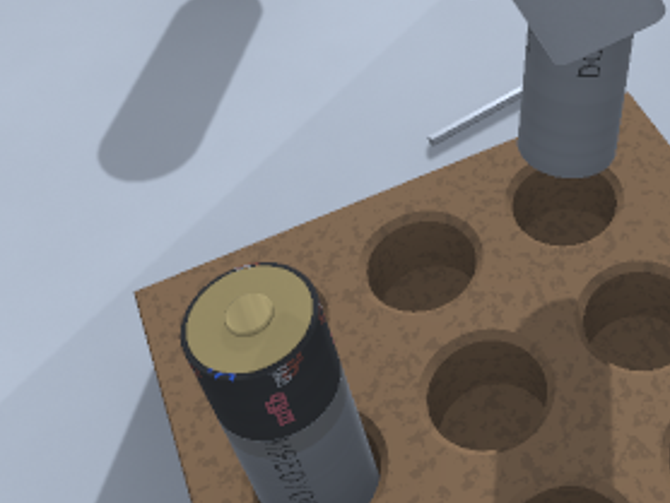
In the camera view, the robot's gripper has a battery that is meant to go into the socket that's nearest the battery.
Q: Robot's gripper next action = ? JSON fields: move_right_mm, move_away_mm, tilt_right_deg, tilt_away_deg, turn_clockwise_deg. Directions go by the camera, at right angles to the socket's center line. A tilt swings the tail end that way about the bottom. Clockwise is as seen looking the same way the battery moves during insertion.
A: {"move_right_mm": -1.3, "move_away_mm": 1.9, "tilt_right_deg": -8, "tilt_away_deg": -10, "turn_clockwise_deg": 0}
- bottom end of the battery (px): (566, 147)
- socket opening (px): (564, 198)
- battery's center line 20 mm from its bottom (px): (576, 70)
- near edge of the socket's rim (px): (566, 241)
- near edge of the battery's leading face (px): (570, 179)
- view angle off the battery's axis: 52 degrees
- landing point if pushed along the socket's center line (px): (570, 205)
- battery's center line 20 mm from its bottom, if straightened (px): (562, 81)
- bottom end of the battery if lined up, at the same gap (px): (560, 140)
